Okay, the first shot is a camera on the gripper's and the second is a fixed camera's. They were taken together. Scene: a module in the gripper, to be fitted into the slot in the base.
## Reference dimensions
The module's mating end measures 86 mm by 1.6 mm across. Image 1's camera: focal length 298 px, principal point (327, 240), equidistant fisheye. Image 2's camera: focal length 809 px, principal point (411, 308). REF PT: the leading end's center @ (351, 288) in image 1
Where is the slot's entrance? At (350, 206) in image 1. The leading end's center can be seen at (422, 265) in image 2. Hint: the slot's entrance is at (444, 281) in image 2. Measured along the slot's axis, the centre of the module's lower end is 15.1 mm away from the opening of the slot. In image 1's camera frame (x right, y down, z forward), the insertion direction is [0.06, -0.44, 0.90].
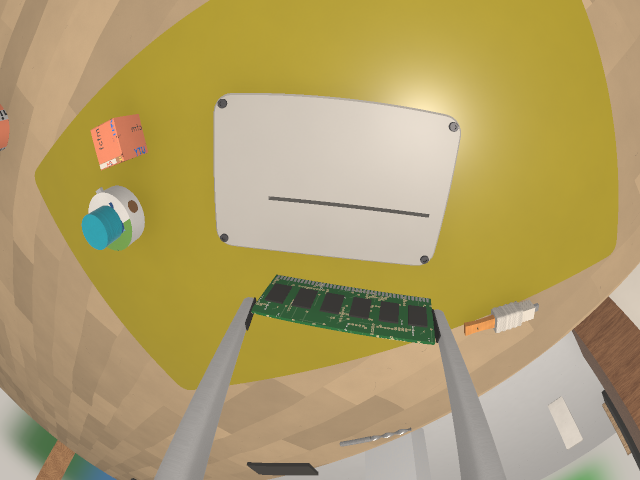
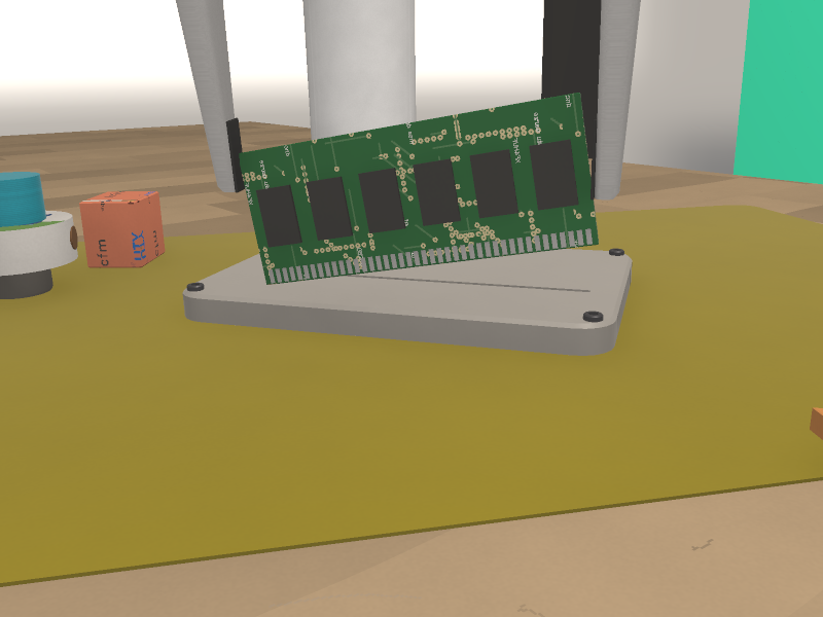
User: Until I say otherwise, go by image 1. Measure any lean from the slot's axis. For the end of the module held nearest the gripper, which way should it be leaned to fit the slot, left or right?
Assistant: right
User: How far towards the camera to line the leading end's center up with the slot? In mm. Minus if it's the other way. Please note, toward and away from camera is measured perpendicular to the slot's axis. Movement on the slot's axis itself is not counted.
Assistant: 41
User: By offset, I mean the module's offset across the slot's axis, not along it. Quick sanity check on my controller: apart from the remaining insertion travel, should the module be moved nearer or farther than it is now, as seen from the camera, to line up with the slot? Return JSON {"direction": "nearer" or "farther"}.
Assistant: {"direction": "nearer"}
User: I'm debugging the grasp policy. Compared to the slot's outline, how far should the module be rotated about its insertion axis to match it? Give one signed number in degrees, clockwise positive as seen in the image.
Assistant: 3°
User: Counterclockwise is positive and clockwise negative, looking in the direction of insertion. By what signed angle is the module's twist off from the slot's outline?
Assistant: +3°
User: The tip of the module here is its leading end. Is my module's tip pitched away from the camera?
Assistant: Yes.
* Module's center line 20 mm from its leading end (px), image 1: (345, 310)
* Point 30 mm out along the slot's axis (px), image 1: (350, 229)
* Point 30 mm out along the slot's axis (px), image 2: (443, 182)
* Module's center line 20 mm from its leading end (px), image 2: (408, 185)
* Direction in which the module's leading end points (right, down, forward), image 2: [0.17, 0.96, 0.23]
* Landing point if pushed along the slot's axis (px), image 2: (423, 323)
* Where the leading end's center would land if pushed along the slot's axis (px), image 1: (351, 273)
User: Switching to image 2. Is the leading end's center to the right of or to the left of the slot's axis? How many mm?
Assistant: 6 mm left
